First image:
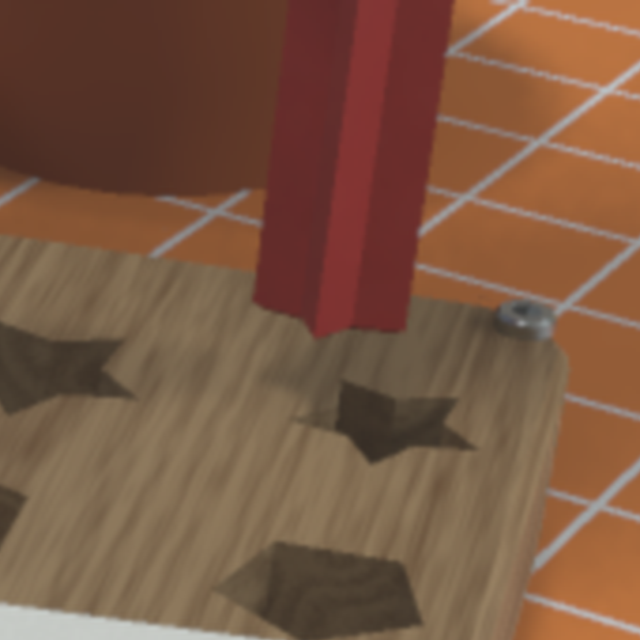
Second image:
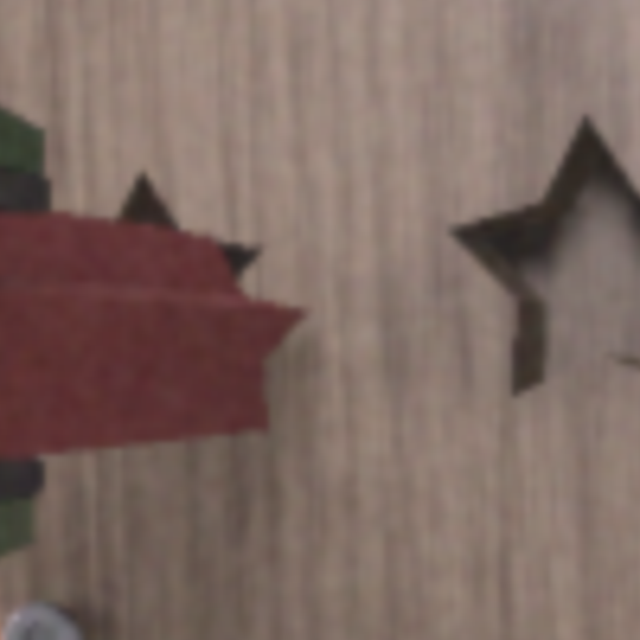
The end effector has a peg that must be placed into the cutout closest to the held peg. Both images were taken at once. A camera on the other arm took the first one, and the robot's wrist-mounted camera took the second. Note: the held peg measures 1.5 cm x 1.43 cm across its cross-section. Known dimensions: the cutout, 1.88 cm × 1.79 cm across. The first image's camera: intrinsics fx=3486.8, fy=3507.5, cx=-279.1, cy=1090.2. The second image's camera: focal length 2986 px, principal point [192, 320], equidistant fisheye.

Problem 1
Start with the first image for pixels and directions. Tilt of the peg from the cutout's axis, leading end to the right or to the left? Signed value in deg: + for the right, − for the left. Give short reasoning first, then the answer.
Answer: Leading end at [333, 313]
20 mm back along its center line: [361, 110]
If it were straight, that would be at [361, 110]
The difference has a component of 0.0 px to the right
At about 10.91 px/mm, that's 0.0 / 10.91 = 0.0 mm
Its rear end leans asin(0.0 / 20) = 0° that way
=> 0
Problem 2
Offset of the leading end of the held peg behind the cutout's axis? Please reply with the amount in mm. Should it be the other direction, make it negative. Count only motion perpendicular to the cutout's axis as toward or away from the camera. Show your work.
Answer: The first image: leading end at [333, 313], cutout at [387, 422]
The second image: leading end at [212, 341], cutout at [148, 294]
Let g be the gap along the axis, d the offset away from the first image's camera, and s the offset to the right in the first image
s ≈ -6.5 mm
In the first image it looks 9.5 mm out along the axis: 0.91 g + 0.42 d = 9.5
In the second image it looks 3.1 mm across the axis (down is positive): 0.97 d + 0.23 s = 3.1
Solving: g = 8.3 mm, d = 4.7 mm
=> 4.7
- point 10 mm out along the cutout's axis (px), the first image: [402, 324]
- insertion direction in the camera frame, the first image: [-0.02, 0.80, 0.60]
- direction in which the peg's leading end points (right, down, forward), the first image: [-0.02, 0.80, 0.60]
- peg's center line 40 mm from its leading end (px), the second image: [52, 339]
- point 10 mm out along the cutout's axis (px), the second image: [112, 292]
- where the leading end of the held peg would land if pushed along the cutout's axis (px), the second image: [238, 342]
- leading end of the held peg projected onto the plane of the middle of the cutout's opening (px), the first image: [322, 393]
